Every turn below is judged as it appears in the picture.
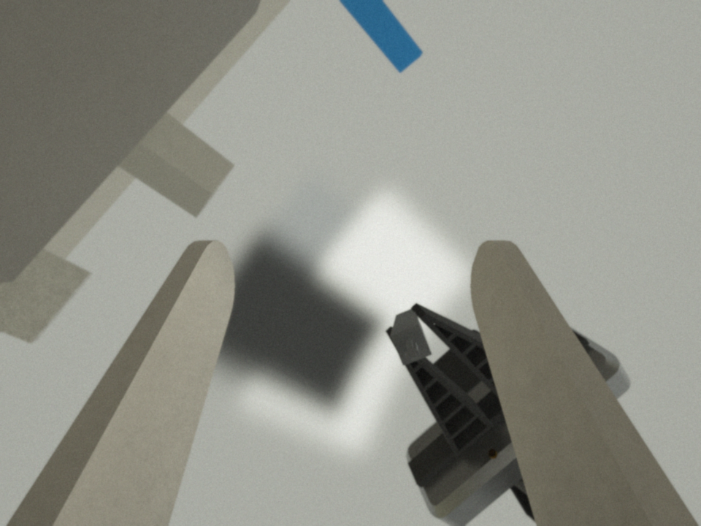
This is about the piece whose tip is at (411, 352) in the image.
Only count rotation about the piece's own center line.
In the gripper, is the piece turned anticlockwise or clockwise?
Clockwise

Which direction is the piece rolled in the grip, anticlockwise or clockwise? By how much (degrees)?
Clockwise, 20.2 degrees
